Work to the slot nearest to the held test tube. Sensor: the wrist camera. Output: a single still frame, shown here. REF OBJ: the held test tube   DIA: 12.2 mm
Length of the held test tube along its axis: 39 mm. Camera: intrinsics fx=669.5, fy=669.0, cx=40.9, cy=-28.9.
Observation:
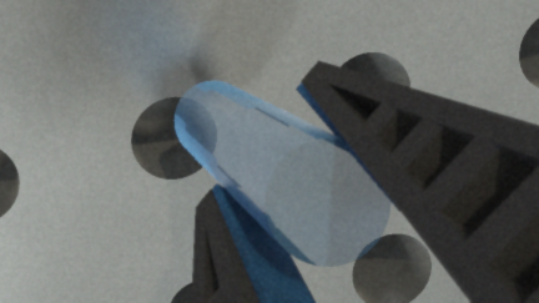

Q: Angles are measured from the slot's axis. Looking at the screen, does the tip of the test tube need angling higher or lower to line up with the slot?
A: Higher

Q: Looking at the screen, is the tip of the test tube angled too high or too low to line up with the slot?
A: Too low

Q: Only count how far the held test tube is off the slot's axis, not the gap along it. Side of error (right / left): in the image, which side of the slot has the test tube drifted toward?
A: Right

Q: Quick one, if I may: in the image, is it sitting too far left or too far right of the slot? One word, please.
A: right

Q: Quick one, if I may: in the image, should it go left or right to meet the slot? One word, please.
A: left

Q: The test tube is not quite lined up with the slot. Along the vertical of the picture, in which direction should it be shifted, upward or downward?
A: Downward

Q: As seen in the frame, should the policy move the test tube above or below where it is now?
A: Below

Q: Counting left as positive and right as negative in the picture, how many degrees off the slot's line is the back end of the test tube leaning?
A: 2°

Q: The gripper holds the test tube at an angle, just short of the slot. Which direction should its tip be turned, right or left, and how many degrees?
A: Left, 2 degrees
